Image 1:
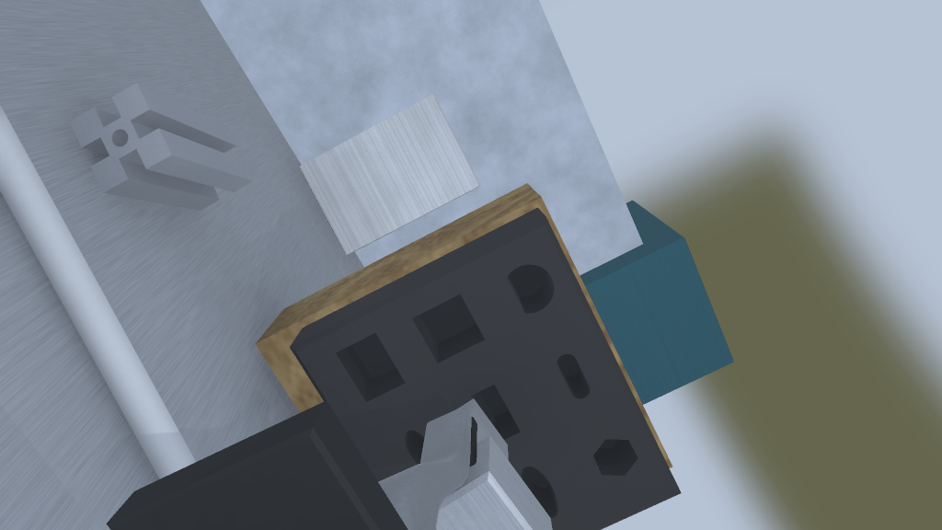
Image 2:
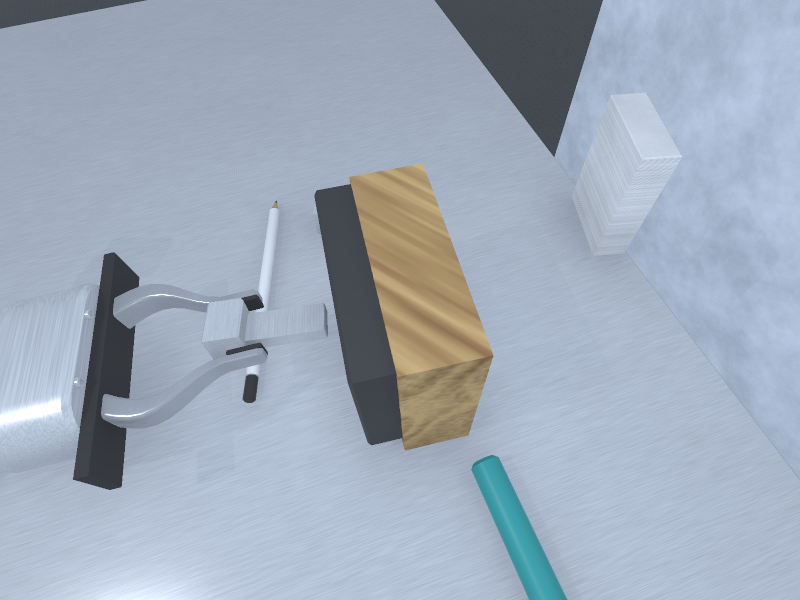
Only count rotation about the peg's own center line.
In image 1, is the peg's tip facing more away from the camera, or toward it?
away

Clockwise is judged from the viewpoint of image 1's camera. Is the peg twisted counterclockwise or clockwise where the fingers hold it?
counterclockwise
